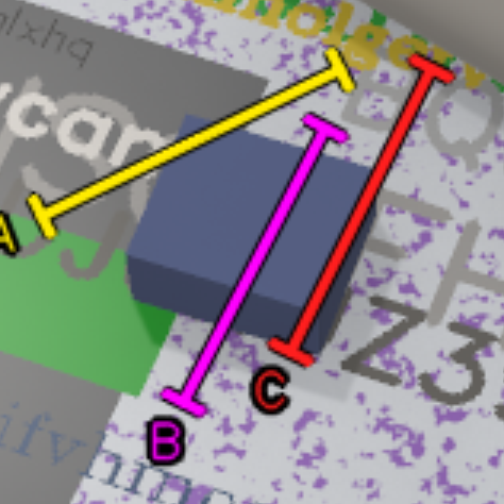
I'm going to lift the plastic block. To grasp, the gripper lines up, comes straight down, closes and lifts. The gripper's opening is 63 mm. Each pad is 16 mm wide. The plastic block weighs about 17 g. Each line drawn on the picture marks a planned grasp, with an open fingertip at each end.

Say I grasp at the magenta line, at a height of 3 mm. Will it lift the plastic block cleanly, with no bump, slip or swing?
Yes.
